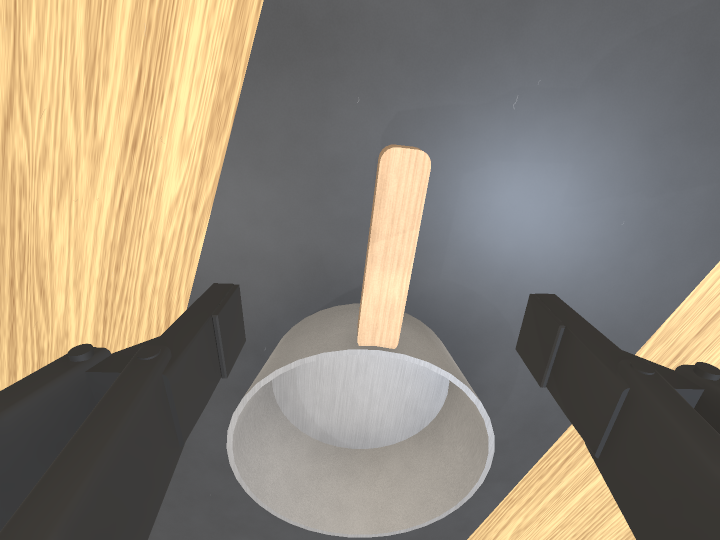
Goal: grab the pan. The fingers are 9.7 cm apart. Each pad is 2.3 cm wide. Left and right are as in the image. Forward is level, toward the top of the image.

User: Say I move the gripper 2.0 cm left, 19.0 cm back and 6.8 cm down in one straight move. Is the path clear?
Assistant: No.
